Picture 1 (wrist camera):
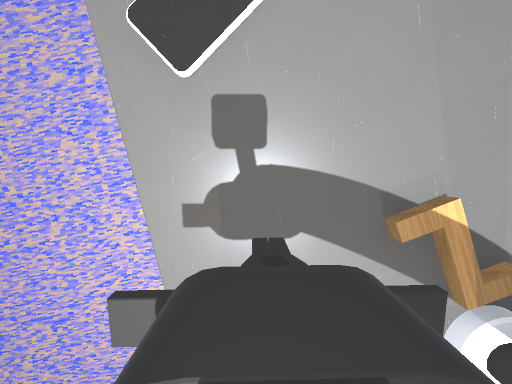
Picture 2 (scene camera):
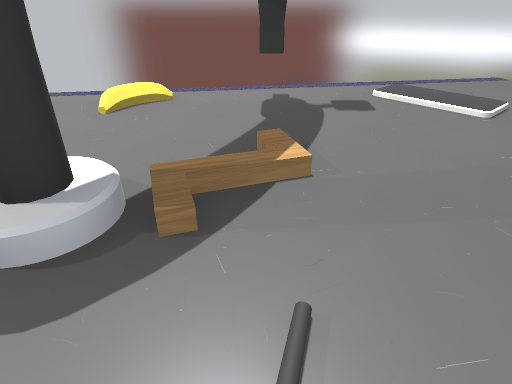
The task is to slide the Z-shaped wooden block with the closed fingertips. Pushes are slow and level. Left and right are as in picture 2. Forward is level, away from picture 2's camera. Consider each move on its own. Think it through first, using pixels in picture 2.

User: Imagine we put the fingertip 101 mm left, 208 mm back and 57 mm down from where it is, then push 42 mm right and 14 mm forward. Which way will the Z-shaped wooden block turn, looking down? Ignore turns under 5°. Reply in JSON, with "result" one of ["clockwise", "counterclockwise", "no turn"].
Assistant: Center of mass: [233, 170]
Path: [126, 189] to [194, 179]
The line of the push goes through the center of mass.
That leaves almost no lever to turn it.
Answer: {"result": "no turn"}

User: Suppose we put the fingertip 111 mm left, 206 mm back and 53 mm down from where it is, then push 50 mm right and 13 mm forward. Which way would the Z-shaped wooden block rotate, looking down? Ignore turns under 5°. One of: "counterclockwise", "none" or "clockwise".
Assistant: Center of mass: [233, 170]
Path: [109, 181] to [190, 172]
The line of the push goes through the center of mass.
That leaves almost no lever to turn it.
Answer: none

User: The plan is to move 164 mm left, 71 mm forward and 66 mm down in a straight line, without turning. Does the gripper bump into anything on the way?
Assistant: Path of the gripper's tip: [271, 52] to [151, 97]
Height above the table: 63 mm to -3 mm
After 142 mm, a finger hits the banana at [165, 89].
Answer: Yes.

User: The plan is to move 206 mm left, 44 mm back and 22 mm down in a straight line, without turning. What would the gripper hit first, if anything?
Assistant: Path of the gripper's tip: [271, 52] to [72, 81]
Height above the table: 63 mm to 41 mm
Nothing is in the way.
Answer: Nothing

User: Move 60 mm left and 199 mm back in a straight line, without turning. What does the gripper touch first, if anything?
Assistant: Path of the gripper's tip: [271, 52] to [182, 94]
Height above the table: 63 mm to 63 mm
Nothing is in the way.
Answer: Nothing

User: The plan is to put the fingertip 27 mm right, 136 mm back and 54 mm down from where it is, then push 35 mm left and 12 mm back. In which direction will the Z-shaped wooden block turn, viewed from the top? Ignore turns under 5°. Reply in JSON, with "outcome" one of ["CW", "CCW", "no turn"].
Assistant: Center of mass: [233, 170]
Path: [309, 143] to [267, 148]
Looking along the push, its line passes 28 mm right of the center of mass.
Pushing on the right turns it counterclockwise.
Answer: {"outcome": "CCW"}

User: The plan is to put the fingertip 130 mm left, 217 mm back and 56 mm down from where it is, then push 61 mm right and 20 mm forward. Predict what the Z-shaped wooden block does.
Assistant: Center of mass: [233, 170]
Path: [73, 194] to [179, 179]
Looking along the push, its line passes 1 mm left of the center of mass.
That leaves almost no lever to turn it.
Answer: It slides along with almost no turn.

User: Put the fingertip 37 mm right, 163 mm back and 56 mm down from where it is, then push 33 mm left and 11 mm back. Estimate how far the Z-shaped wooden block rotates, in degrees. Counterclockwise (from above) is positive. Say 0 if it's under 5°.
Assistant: Center of mass: [233, 170]
Path: [327, 157] to [284, 163]
The line of the push goes through the center of mass.
That leaves almost no lever to turn it.
Answer: 0
